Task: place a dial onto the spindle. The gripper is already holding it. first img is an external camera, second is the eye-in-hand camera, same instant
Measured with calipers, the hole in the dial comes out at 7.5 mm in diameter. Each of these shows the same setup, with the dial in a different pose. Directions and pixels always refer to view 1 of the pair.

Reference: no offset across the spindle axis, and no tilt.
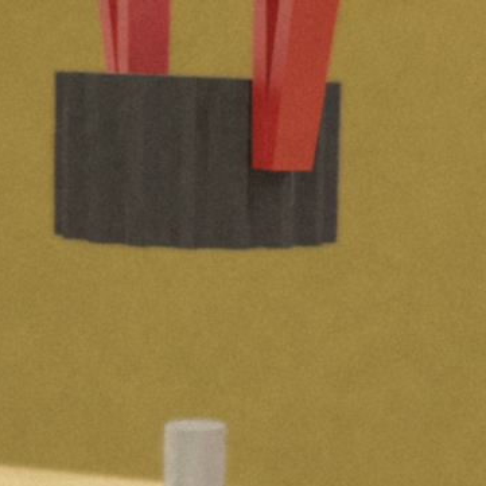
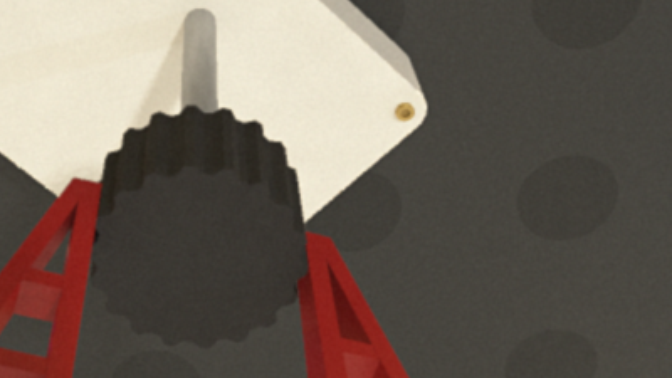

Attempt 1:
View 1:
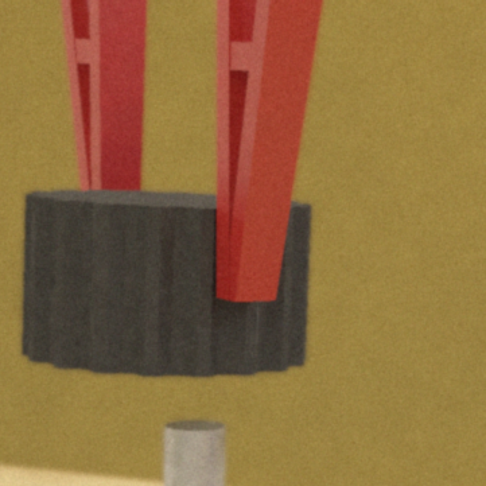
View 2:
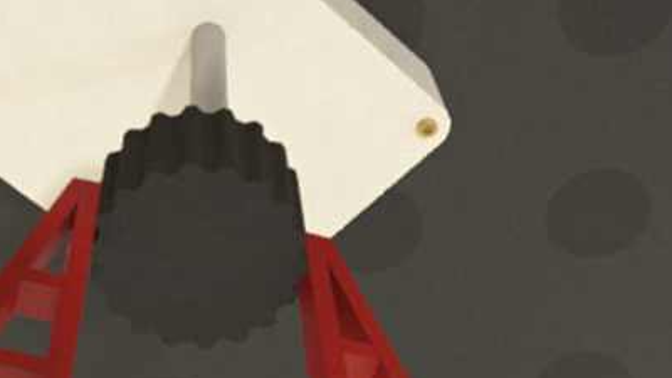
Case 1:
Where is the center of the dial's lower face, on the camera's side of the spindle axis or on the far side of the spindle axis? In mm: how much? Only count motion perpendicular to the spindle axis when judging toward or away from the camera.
1 mm to the camera's side
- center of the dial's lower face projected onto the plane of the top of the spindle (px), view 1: (165, 426)

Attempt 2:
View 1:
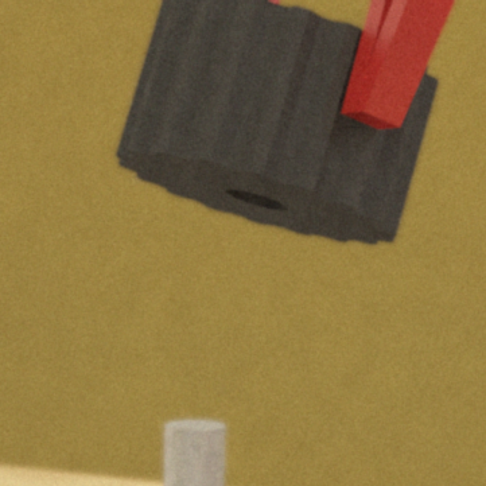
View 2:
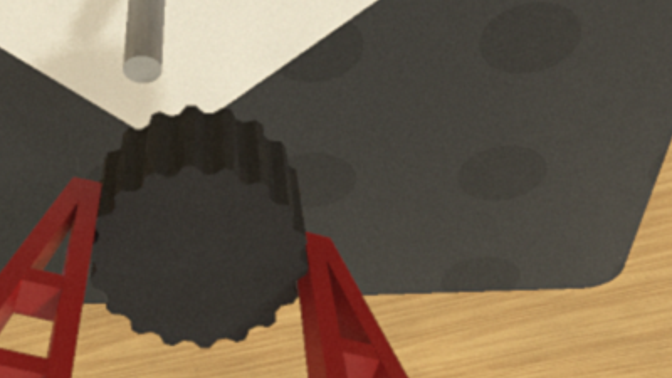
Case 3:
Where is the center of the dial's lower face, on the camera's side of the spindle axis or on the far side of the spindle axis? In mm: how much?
8 mm to the camera's side
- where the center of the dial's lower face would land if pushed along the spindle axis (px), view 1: (252, 438)
